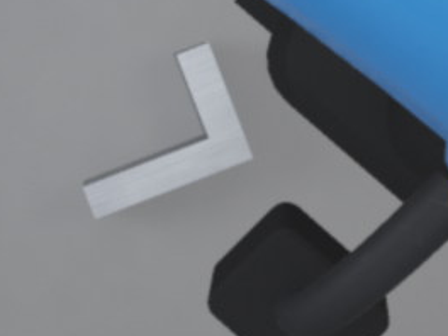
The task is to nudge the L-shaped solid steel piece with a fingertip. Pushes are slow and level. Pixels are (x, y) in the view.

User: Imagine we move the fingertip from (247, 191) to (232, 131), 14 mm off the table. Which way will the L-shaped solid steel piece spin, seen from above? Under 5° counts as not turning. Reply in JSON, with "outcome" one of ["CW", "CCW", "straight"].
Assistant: {"outcome": "CCW"}
